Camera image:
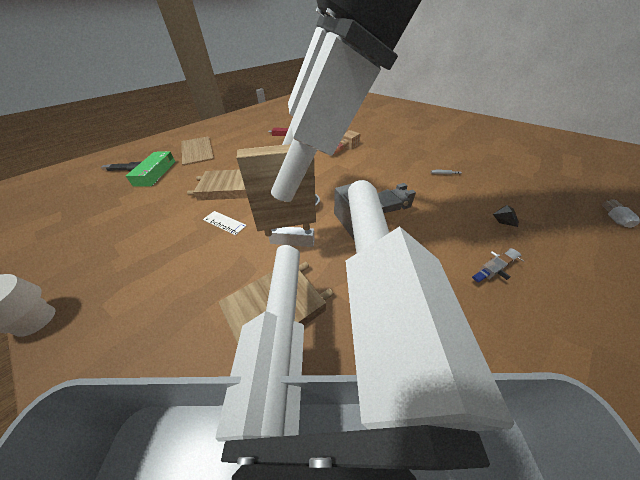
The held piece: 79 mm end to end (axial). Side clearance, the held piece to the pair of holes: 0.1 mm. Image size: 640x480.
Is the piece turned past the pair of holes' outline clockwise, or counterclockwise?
counterclockwise
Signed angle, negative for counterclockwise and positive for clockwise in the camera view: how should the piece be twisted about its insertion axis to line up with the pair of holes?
19.8°
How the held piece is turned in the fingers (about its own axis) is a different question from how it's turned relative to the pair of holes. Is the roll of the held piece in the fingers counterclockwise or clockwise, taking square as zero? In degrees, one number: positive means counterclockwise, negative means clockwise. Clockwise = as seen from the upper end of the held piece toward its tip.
4.4
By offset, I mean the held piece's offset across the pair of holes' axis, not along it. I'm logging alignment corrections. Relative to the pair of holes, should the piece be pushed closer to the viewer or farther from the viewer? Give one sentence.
It should be pushed farther from the viewer.
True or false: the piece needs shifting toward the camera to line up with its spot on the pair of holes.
False
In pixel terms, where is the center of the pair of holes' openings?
[290, 230]
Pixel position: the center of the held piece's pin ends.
[287, 231]
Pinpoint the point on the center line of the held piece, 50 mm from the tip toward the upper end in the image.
[280, 185]
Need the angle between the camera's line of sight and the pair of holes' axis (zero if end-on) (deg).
46.5°
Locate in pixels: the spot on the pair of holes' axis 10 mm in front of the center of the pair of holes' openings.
[289, 222]
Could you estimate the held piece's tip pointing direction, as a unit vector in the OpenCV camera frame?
[0.01, 0.71, 0.71]
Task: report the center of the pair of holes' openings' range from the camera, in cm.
22.9 cm
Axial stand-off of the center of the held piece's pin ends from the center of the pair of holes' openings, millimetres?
9.1 mm
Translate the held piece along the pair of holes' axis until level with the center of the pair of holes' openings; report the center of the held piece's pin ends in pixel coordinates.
[289, 238]
